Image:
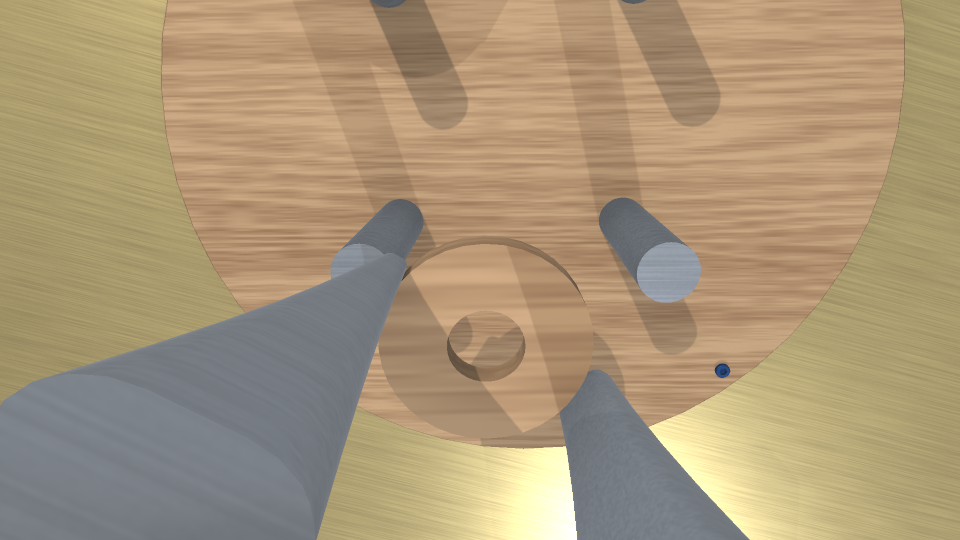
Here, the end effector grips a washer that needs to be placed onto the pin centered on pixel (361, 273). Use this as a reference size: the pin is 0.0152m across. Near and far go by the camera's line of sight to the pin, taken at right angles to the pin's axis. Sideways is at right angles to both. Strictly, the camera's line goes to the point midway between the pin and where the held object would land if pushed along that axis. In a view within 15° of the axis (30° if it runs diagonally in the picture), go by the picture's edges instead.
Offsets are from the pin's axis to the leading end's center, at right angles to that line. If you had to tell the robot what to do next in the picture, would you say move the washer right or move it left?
I'd say move it left.
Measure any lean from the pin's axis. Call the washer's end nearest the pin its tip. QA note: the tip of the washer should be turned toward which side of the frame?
Right
